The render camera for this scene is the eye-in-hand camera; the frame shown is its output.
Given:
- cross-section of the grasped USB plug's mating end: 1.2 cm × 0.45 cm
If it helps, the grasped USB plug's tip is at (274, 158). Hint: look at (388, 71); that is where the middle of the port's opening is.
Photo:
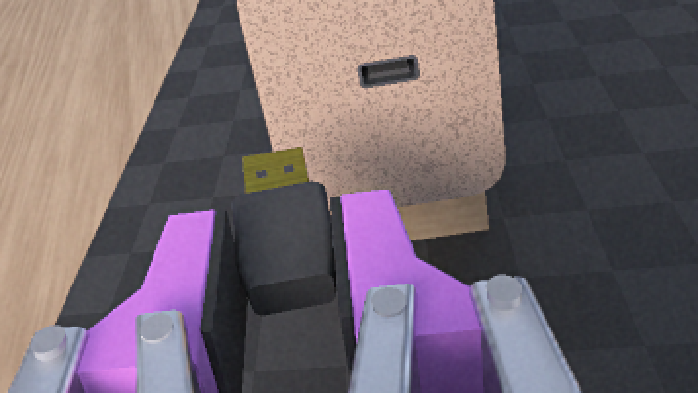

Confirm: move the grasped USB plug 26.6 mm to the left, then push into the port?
No. That move goes the wrong way. Tilt the grasped USB plug's rear end 6° to the left and 9° nearer to the camera, pivoting on its tip. Twist it 2° anticlockwise, as seen from its rear end. Move the grasped USB plug 26.6 mm to the right. Then push it straight in.
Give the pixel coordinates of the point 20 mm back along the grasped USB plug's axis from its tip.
(285, 238)
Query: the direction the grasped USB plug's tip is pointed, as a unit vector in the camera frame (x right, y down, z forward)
[-0.11, -0.55, 0.83]
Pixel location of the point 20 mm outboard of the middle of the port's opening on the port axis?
(400, 118)
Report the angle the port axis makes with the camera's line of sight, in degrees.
30°
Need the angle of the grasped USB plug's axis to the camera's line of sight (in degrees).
44°
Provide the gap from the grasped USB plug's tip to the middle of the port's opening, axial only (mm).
29.8 mm
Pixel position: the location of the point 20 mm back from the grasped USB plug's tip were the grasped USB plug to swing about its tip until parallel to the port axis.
(272, 228)
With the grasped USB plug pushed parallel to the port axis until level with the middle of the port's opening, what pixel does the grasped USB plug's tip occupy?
(276, 82)
